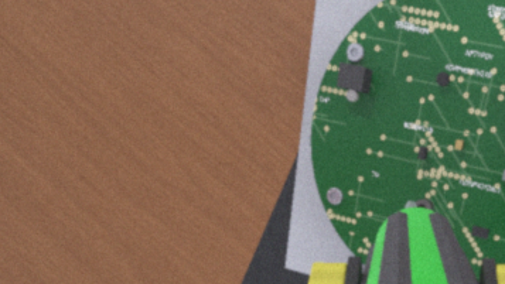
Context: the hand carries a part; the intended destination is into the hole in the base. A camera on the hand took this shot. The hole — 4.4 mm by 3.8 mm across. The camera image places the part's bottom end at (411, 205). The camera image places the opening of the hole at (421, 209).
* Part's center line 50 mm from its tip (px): (414, 236)
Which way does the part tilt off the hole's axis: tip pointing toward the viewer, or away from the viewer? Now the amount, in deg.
Away, 15°
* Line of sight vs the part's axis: 9°
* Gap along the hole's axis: 26.0 mm
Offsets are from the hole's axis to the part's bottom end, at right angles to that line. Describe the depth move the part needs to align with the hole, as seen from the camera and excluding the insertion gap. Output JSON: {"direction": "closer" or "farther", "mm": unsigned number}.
{"direction": "farther", "mm": 4.2}
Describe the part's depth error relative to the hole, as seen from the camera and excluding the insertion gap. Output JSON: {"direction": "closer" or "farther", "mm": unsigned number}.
{"direction": "closer", "mm": 4.2}
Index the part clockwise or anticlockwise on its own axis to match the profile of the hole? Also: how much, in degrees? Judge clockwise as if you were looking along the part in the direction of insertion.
Hard to tell from this view: probably between 11° clockwise and 24° anticlockwise. I'd look again from closer, or from another side.
